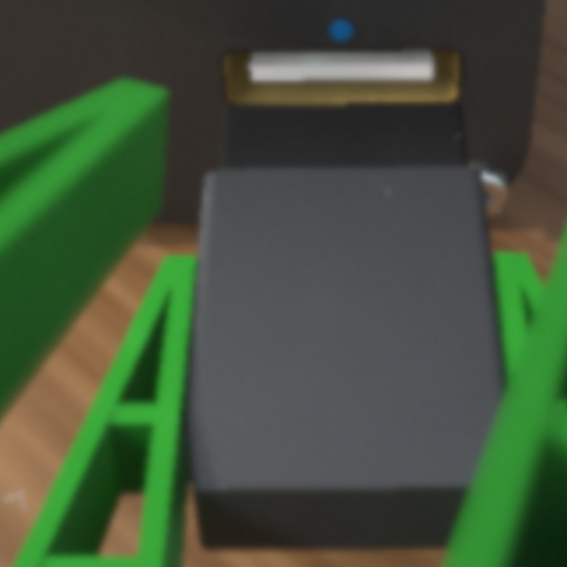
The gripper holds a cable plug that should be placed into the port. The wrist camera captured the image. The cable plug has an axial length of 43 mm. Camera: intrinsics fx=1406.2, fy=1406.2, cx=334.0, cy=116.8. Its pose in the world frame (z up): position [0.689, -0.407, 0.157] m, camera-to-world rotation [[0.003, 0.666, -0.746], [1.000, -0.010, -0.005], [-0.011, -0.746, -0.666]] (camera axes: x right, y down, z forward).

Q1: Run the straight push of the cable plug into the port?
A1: Yes. It's lined up and straight, so push it straight in.
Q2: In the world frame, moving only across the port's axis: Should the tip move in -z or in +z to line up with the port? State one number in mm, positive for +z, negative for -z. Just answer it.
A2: -0.1
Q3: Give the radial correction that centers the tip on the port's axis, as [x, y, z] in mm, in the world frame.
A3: [0.0, -0.1, -0.1]
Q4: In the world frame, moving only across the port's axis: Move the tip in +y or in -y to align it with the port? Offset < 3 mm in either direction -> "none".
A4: none
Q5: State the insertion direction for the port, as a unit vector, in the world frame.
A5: [-1.00, 0.00, 0.00]
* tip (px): [343, 125]
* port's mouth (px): [341, 77]
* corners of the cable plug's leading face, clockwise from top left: [223, 103], [462, 100], [459, 147], [227, 149]
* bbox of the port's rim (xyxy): [223, 50, 459, 103]
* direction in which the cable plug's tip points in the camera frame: [0.00, -0.66, 0.75]
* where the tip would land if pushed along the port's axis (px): [342, 76]
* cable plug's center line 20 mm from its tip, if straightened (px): [344, 283]
